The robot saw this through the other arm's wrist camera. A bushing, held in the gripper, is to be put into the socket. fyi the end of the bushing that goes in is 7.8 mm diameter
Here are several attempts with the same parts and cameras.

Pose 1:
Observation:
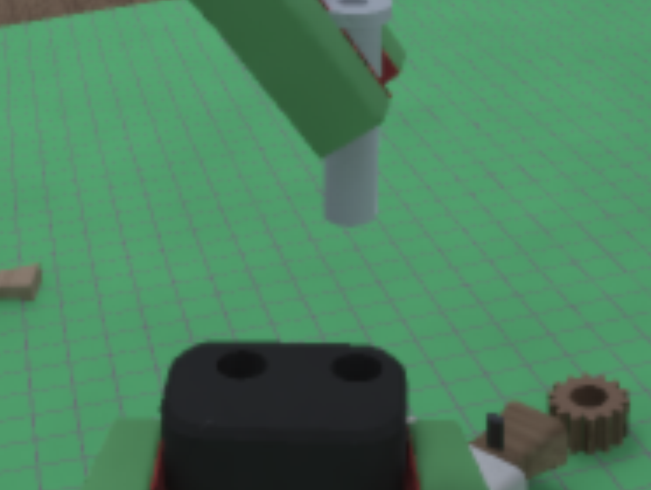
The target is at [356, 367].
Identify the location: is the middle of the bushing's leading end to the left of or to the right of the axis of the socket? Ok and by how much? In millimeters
Left, 2 mm
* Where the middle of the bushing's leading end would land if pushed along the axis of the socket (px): [346, 366]
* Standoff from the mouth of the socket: 26 mm

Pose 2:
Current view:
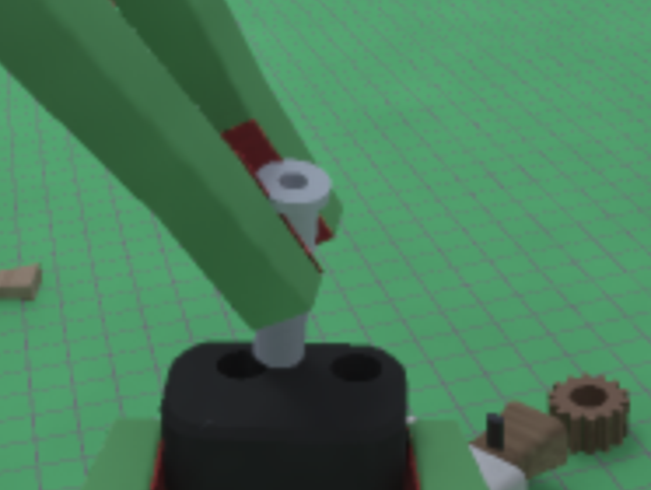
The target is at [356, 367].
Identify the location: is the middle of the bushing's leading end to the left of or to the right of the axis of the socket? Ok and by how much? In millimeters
Left, 12 mm
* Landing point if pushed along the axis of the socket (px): [278, 358]
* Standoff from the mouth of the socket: 1 mm

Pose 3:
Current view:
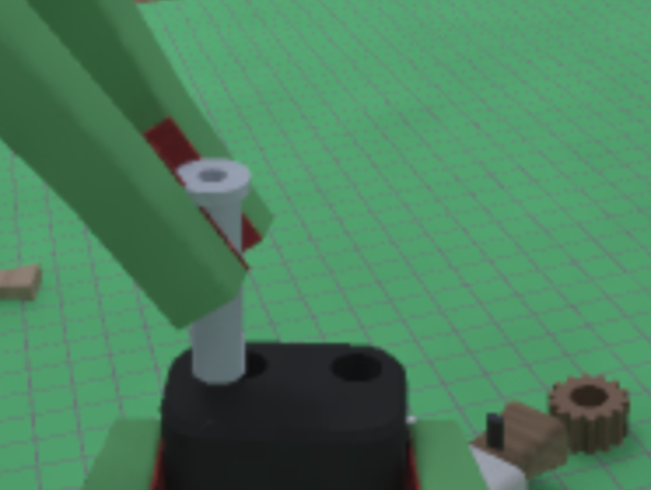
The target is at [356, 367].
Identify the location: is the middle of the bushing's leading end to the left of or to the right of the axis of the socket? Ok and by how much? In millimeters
Left, 21 mm
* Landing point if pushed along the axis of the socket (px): [219, 385]
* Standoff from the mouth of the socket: 3 mm

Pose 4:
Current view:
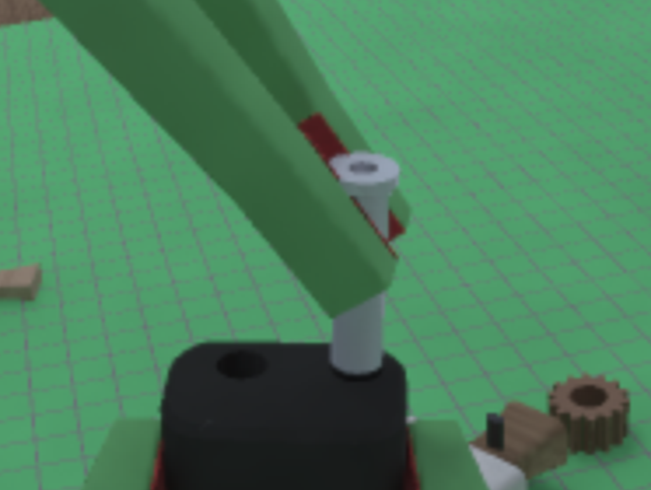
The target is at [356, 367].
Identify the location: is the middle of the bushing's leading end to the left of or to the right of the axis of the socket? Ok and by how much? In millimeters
0 mm
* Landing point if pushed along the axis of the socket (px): [356, 367]
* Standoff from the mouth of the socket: 2 mm

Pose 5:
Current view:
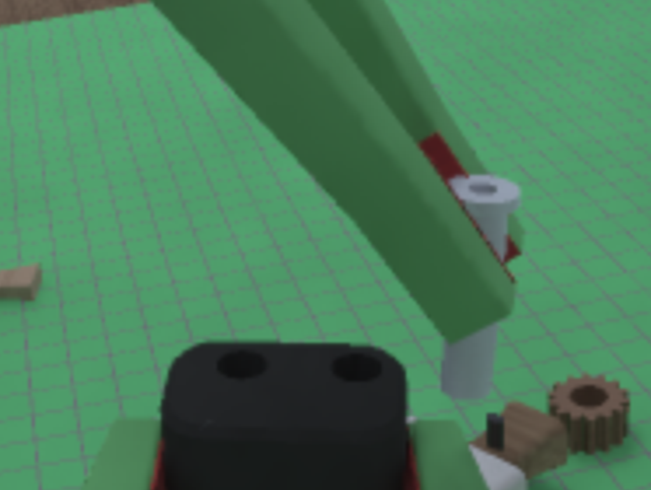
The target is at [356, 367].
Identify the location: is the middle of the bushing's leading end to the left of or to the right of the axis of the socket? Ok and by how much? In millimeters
Right, 17 mm
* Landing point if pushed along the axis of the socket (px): [465, 389]
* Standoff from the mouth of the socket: 0 mm

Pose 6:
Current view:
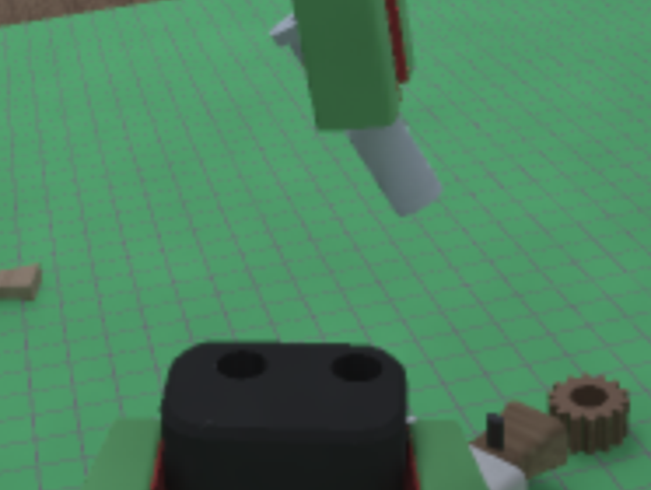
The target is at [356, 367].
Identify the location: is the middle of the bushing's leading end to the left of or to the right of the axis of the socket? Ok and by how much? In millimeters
Right, 8 mm
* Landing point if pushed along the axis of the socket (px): [411, 361]
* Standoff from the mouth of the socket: 28 mm
